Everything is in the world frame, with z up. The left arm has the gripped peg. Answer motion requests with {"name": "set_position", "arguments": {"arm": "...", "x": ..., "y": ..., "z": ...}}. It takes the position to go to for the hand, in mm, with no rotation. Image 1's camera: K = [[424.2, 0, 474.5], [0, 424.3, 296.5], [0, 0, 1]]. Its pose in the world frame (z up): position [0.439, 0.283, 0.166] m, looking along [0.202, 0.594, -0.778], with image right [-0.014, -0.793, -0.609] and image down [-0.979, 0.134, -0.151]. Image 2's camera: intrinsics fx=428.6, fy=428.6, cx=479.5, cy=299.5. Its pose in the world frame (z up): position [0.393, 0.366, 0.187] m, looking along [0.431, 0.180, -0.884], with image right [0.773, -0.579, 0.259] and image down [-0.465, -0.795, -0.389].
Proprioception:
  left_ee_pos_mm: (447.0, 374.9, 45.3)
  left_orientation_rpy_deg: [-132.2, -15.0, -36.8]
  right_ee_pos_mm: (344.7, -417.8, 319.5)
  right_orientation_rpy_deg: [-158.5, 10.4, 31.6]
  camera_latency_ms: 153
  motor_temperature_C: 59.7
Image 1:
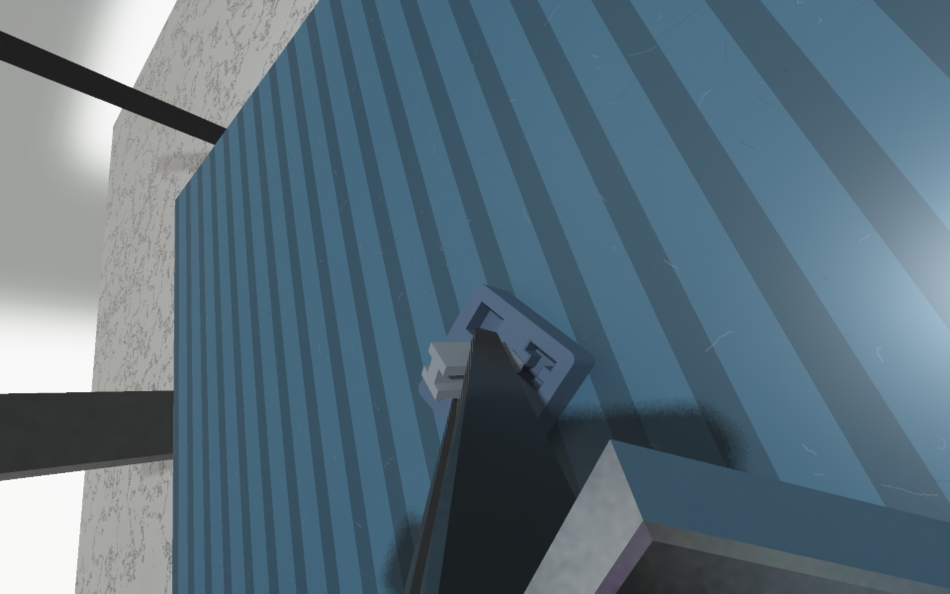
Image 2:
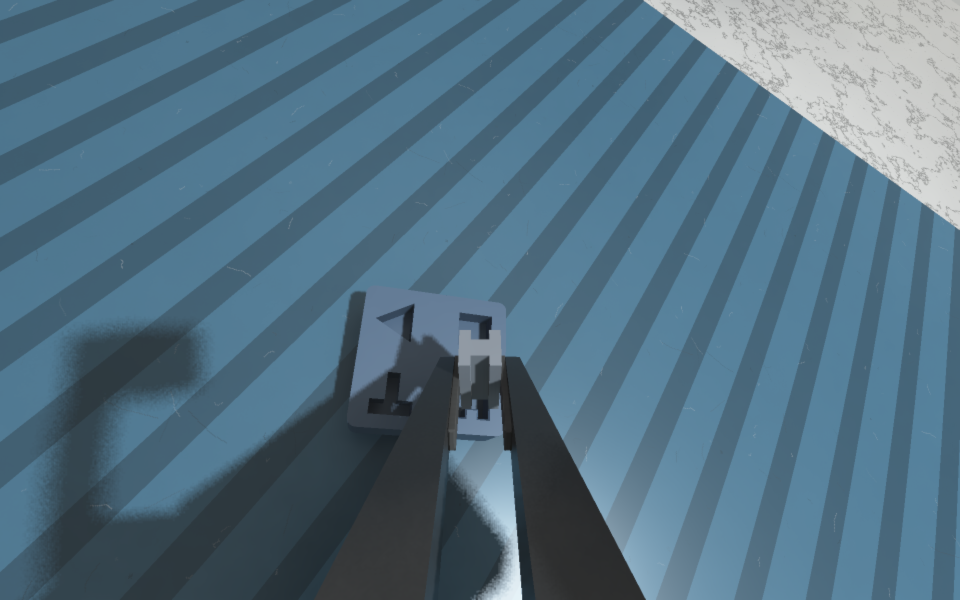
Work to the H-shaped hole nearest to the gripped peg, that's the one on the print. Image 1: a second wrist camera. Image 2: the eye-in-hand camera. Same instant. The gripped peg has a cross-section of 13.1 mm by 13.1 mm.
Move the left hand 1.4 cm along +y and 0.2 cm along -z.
{"name": "set_position", "arguments": {"arm": "left", "x": 447.0, "y": 388.9, "z": 43.3}}
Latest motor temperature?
59.7 C
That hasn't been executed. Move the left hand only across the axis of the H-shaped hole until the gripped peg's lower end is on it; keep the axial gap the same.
{"name": "set_position", "arguments": {"arm": "left", "x": 448.0, "y": 374.2, "z": 45.3}}
